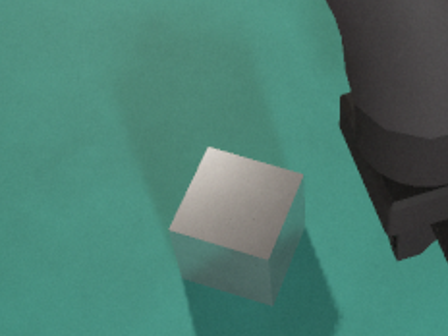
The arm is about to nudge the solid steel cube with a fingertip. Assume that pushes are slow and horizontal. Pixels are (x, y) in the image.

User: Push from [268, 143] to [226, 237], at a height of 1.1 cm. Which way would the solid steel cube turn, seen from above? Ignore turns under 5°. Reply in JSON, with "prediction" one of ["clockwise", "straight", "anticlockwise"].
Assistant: {"prediction": "anticlockwise"}
